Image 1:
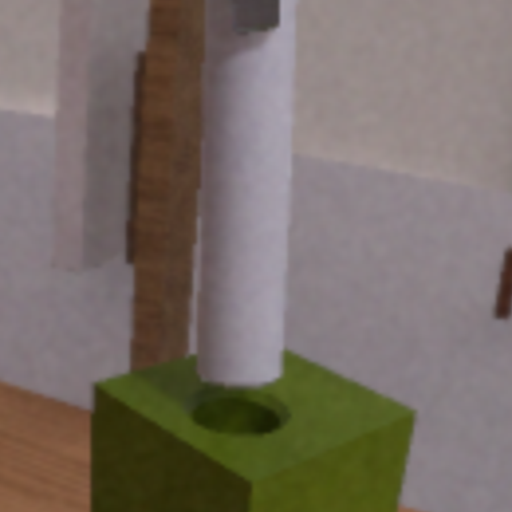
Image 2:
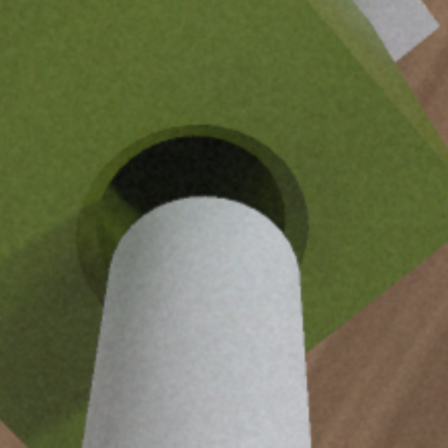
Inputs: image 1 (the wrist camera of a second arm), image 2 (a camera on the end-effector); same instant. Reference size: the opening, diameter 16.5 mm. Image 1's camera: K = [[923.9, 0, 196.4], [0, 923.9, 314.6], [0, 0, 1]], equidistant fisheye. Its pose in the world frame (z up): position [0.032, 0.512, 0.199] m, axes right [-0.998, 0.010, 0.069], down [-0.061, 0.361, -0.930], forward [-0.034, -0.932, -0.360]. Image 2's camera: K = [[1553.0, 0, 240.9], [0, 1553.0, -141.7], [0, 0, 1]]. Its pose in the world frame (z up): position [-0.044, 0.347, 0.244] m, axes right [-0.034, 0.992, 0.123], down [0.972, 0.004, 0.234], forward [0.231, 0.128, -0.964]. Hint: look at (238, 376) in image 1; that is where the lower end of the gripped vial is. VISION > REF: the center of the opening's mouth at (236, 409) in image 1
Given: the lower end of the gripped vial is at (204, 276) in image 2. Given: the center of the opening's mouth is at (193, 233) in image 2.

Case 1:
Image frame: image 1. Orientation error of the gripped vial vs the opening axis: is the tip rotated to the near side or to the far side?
near side
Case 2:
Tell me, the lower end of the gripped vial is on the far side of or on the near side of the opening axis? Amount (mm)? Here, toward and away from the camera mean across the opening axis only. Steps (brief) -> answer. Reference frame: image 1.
Image 1: tip at (238, 376), opening at (236, 409)
Image 2: tip at (204, 276), opening at (193, 233)
Let g be the gap along the axis, d the offset away from image 1's camera, and s the offset to the right in image 1
s ≈ -0.3 mm
In image 1 it looks 6.1 mm out along the axis: 0.89 g + 0.45 d = 6.1
In image 2 it looks 0.2 mm across the axis (right is positive): -0.96 d + 0.29 s = 0.2
Solving: g = 7.0 mm, d = -0.3 mm
=> 0.3 mm to the near side
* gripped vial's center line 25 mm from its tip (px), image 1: (243, 239)
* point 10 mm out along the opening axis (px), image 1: (241, 360)
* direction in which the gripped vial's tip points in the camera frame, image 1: [-0.02, 0.97, 0.24]
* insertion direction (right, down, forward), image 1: [-0.07, 0.93, 0.36]
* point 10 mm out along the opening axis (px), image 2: (205, 292)
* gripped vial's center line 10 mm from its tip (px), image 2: (201, 347)
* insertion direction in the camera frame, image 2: [-0.12, -0.23, 0.96]
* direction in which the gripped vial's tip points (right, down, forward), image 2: [0.00, -0.27, 0.96]
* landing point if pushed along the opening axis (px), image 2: (196, 236)
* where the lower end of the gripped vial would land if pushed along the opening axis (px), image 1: (235, 410)
